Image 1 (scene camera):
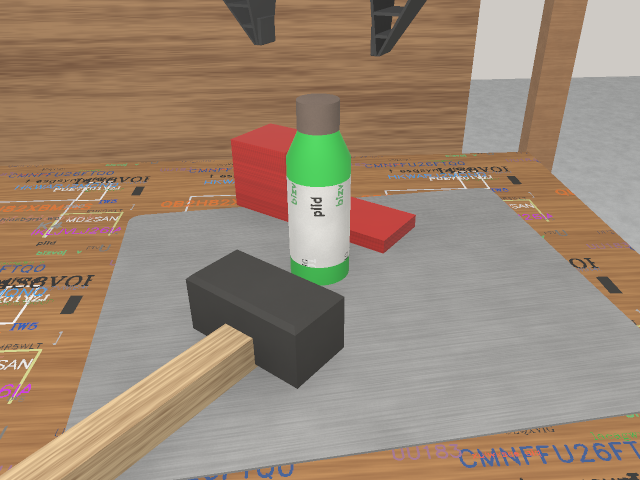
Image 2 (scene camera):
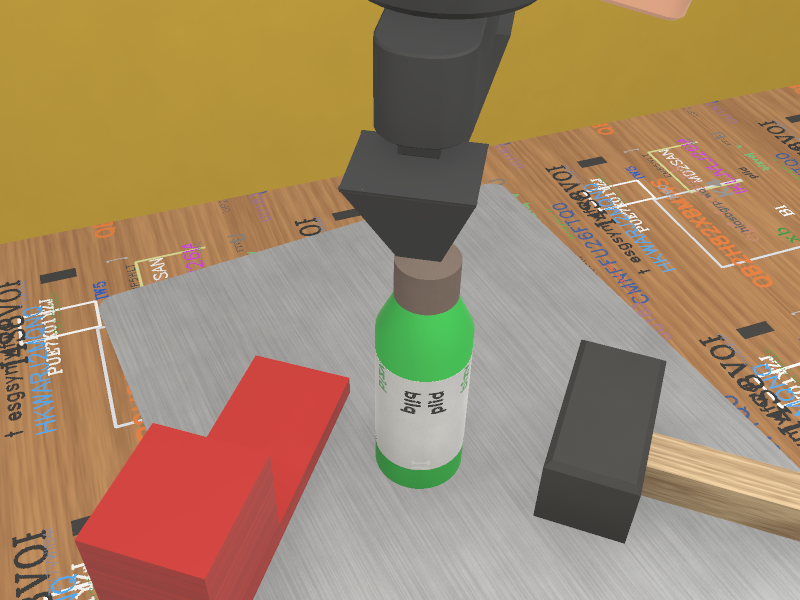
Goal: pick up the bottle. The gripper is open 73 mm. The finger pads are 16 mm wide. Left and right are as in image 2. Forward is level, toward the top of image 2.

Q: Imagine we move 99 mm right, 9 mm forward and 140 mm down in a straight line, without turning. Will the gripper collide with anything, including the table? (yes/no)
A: yes
